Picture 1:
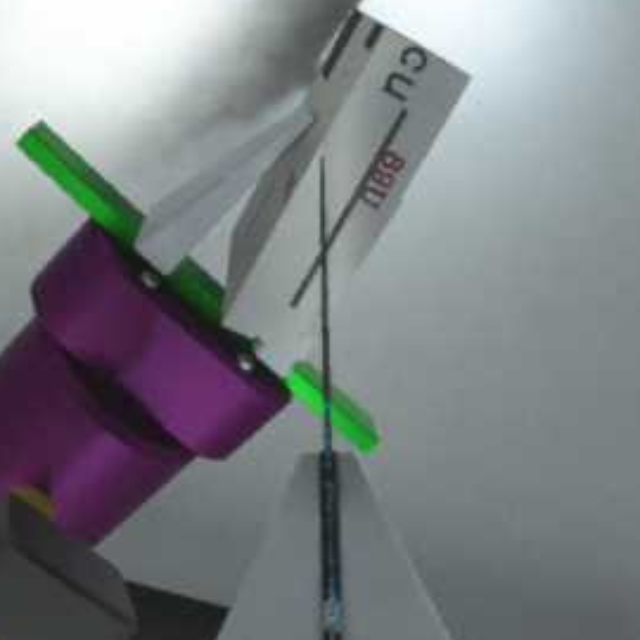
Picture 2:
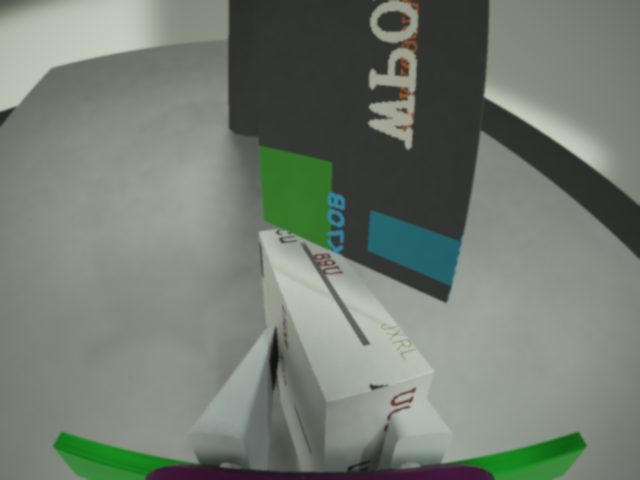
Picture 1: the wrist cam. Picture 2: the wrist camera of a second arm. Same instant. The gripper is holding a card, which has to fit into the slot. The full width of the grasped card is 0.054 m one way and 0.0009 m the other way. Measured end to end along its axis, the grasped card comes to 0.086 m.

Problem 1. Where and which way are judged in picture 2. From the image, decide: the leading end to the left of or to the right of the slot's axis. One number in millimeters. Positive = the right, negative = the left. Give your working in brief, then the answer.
Leading end at (340, 254), slot at (327, 282)
Gap along the axis ≈ 14.2 mm
Pushed straight in, it lands at (338, 306)
Its miss has a component of 11.9 px to the right
Scale that way ≈ 3.82 px/mm
Offset = 11.9 / 3.82 = 3.1 mm
Answer: +3.1

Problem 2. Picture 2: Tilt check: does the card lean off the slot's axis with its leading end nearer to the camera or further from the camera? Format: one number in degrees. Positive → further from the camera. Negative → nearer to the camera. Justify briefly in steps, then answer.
If it were straight, the card would be seen about 63° from end-on
It's seen about 59° from end-on
Its tail end leans 63 - 59 = 4° nearer to the camera, so its leading end points further from the camera
Answer: +4

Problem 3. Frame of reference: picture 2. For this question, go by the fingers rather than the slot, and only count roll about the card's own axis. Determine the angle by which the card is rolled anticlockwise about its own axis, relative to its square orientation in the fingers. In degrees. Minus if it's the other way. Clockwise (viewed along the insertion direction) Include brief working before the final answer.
Across its leading end, its midline runs from (268, 222) to (441, 300)
Square in the fingers, that would run from (268, 222) to (441, 300)
So it's rolled about 0°
Answer: 0

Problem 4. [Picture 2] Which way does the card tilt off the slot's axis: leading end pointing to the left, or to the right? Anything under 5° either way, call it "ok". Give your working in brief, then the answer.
Leading end at (340, 254)
50 mm back along its center line: (344, 20)
If it were straight, that would be at (346, 23)
The difference has a component of 1.6 px to the left
At about 5.26 px/mm, that's 1.6 / 5.26 = 0.3 mm
Its tail end leans asin(0.3 / 50) = 0° that way
Answer: ok

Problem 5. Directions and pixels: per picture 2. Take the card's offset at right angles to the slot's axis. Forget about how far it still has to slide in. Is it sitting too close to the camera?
Yes

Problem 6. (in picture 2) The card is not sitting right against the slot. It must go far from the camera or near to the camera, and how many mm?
Far from the camera, by 11.2 mm.

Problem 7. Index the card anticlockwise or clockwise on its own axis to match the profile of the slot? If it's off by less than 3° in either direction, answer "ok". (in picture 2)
clockwise

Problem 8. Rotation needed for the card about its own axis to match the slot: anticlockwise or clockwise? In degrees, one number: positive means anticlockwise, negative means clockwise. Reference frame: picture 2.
-30
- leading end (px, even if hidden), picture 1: (324, 274)
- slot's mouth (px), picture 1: (347, 211)
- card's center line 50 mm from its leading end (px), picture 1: (326, 399)
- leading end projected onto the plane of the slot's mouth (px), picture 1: (320, 251)

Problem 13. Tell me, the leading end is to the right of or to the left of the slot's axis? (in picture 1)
left
